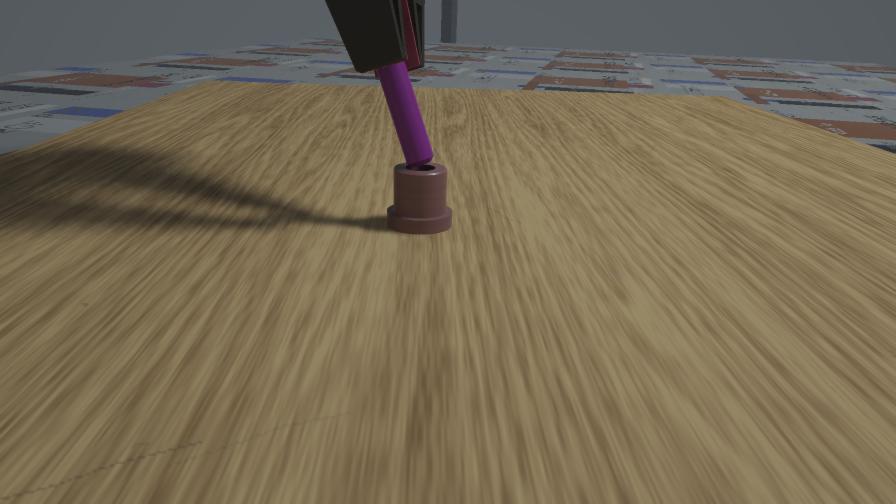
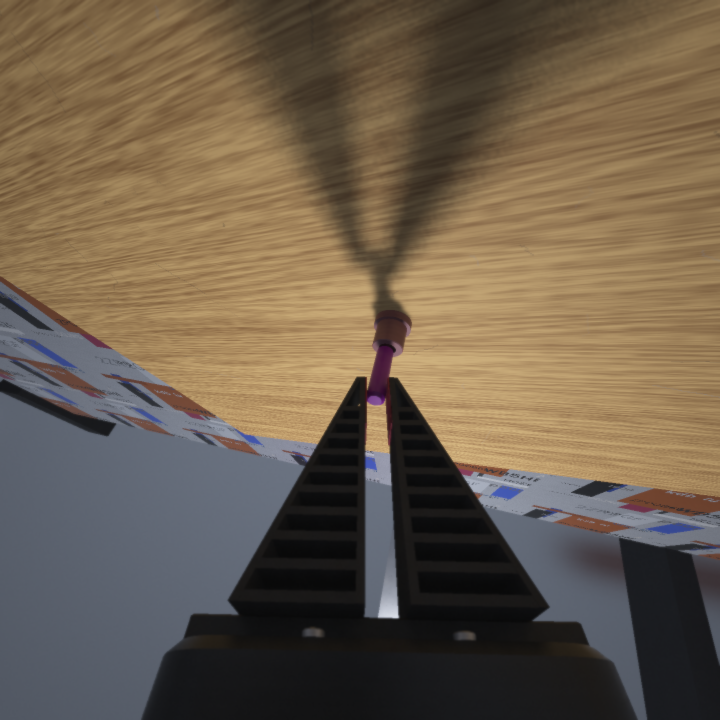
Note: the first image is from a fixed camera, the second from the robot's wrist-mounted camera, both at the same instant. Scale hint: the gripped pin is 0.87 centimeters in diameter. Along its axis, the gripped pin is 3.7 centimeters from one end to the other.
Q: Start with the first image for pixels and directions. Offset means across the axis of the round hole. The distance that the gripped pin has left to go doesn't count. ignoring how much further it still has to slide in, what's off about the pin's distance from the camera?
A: it's too close

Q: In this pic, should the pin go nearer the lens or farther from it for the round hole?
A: Farther

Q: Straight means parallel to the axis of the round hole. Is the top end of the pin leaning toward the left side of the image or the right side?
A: Left side

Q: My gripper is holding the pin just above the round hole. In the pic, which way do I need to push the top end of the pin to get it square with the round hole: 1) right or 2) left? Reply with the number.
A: 1

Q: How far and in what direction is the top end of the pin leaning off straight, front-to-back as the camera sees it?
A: 9° away from the camera
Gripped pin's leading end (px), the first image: x=421, y=164
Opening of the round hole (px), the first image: x=420, y=167
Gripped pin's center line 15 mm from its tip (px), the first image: x=406, y=116
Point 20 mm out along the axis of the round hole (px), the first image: x=421, y=101
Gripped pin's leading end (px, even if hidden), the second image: x=385, y=351
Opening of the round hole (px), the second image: x=387, y=348
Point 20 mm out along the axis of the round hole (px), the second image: x=379, y=381
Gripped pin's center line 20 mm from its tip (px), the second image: x=380, y=375
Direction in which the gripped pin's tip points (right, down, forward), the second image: [0.19, -0.58, 0.79]
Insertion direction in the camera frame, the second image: [0.23, -0.82, 0.52]
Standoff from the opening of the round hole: 1.2 mm
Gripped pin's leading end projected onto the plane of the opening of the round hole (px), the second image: x=385, y=349
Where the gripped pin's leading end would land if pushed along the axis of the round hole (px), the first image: x=421, y=168
